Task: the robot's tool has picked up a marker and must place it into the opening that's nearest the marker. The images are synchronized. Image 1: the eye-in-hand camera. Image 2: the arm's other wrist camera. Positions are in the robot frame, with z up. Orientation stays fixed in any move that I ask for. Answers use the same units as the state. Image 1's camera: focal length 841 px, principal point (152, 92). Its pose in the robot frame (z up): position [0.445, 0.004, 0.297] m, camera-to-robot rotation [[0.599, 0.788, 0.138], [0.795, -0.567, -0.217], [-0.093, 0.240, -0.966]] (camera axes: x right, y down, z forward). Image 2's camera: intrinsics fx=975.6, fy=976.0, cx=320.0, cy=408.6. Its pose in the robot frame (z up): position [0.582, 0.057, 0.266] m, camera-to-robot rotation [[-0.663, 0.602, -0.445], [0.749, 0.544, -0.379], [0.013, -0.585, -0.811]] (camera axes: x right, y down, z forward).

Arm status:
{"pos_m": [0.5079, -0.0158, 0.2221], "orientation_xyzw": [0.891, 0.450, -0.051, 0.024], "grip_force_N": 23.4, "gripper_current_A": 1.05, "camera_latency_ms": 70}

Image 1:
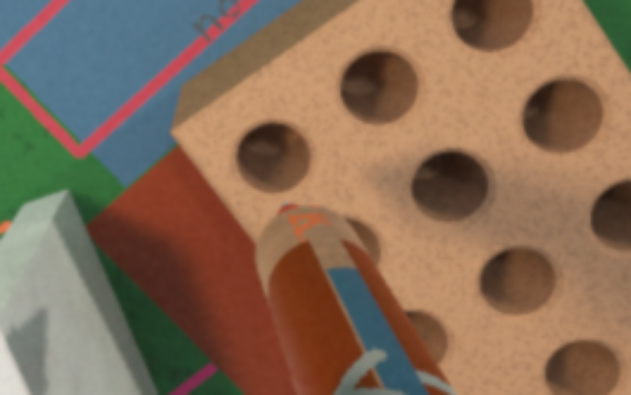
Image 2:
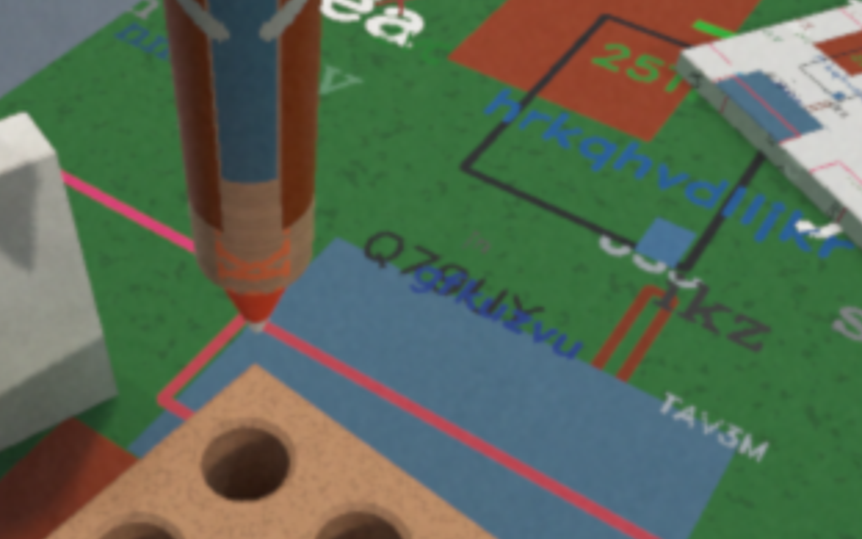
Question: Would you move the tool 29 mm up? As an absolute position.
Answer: [0.5079, -0.0158, 0.2511]
